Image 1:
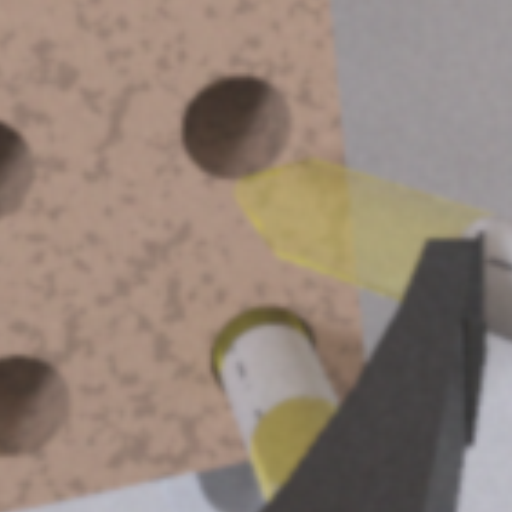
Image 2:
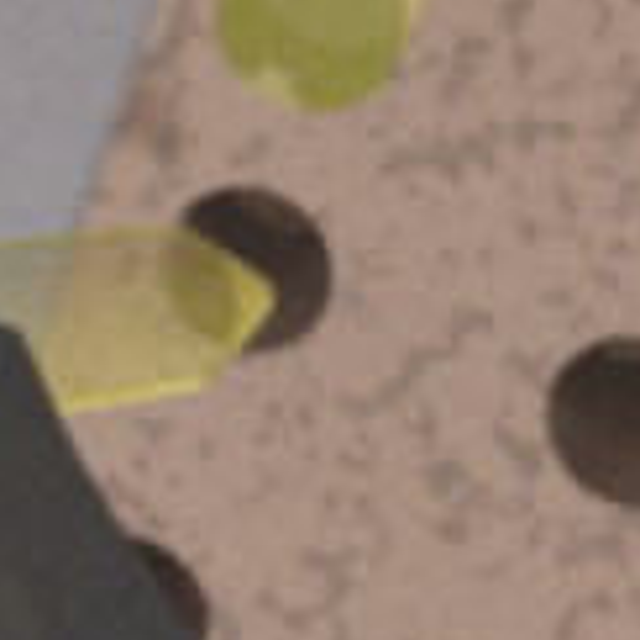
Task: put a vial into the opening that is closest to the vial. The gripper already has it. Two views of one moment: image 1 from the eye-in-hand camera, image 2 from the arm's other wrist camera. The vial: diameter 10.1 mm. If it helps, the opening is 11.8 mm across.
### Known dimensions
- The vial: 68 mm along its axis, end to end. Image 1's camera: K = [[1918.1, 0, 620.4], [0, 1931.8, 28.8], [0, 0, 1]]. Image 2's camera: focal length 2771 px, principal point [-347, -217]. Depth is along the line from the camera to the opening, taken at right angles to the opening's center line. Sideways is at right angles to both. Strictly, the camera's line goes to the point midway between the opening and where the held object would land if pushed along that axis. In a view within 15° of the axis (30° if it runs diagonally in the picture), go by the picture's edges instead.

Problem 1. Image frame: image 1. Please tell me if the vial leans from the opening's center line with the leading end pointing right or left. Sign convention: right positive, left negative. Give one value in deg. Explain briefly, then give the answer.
Leading end at [243, 189]
30 mm back along its center line: [453, 260]
If it were straight, that would be at [302, 310]
The difference has a component of 159.5 px right
At about 11.43 px/mm, that's 159.5 / 11.43 = 14.0 mm
Its tail end leans asin(14.0 / 30) = 28° that way, so its leading end points left
Answer: -28

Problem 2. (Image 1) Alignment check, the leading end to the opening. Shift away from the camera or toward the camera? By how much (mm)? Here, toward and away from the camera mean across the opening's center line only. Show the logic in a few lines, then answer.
Image 1: leading end at [243, 189], opening at [236, 127]
Image 2: leading end at [256, 295], opening at [246, 270]
Let g be the gap along the axis, d the offset away from image 1's camera, and s the offset to the right in image 1
s ≈ -2.2 mm
In image 1 it looks 5.8 mm out along the axis: 0.36 g + 0.93 d + 0.01 s = 5.8
In image 2 it looks 1.2 mm out along the axis: 0.31 g - 0.87 d + 0.38 s = 1.2
Solving: g = 11.6 mm, d = 1.8 mm
Answer: Toward, 1.8 mm

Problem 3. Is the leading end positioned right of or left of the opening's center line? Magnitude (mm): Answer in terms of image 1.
Left, 2.2 mm

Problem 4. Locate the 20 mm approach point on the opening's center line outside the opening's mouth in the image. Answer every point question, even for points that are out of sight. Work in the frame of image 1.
[271, 193]

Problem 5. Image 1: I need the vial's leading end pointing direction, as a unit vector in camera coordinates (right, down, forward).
[-0.76, -0.16, 0.63]

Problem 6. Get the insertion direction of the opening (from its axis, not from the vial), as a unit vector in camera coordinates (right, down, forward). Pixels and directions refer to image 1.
[-0.34, -0.27, 0.90]

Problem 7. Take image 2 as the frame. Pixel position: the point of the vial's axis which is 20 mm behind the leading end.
[57, 322]

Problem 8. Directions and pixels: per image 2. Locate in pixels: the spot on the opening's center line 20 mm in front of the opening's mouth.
[202, 363]

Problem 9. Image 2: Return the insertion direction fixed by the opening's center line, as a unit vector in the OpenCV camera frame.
[0.33, -0.12, 0.93]

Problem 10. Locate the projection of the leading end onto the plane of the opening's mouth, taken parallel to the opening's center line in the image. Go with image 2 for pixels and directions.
[278, 245]

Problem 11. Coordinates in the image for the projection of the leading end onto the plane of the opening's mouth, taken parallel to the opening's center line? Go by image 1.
[225, 151]
